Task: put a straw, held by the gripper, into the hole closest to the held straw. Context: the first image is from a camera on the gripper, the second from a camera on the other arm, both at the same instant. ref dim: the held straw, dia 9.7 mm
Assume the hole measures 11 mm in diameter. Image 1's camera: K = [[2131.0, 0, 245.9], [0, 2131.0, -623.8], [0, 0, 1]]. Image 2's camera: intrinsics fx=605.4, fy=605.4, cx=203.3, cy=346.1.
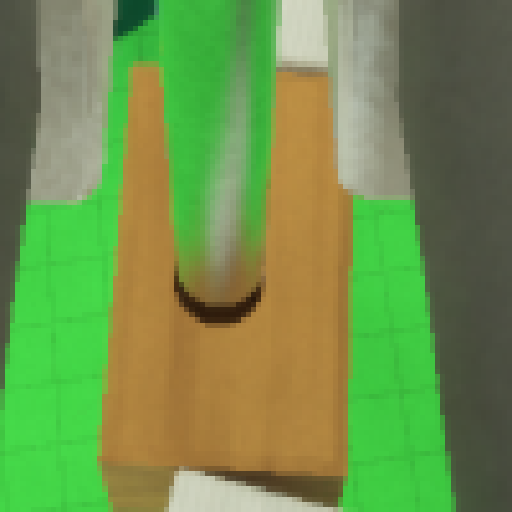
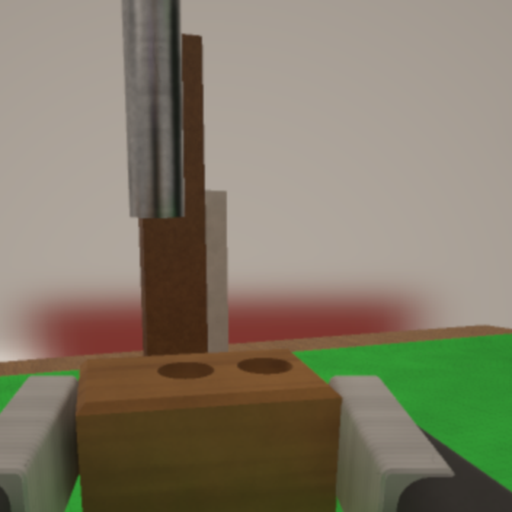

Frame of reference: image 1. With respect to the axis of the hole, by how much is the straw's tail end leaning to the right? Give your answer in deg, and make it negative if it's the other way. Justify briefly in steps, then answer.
Leading end at (220, 257)
50 mm back along its center line: (219, 112)
If it were straight, that would be at (219, 112)
The difference has a component of 0.0 px to the left
At about 11.41 px/mm, that's 0.0 / 11.41 = 0.0 mm
Its tail end leans asin(0.0 / 50) = 0° that way
So: 0

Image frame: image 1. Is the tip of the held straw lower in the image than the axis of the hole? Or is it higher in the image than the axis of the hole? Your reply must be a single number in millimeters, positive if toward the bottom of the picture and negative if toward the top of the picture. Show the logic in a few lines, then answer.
Leading end at (220, 257), hole at (219, 276)
Gap along the axis ≈ 28.9 mm
Pushed straight in, it lands at (220, 320)
Its miss has a component of 43.4 px toward the bottom of the picture
Scale that way ≈ 8.99 px/mm
Offset = 43.4 / 8.99 = 4.8 mm
So: +4.8
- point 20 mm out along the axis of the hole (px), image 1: (219, 232)
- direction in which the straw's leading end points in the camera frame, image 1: [-0.01, 0.59, 0.81]
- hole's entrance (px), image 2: (185, 370)
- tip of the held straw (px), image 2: (156, 216)
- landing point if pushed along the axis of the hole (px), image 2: (161, 372)

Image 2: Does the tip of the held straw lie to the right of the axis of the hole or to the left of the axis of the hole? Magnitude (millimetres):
4.7 mm left

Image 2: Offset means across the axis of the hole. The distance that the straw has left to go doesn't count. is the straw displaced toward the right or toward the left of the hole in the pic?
toward the left

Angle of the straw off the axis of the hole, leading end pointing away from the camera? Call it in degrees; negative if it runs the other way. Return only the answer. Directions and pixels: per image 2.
0
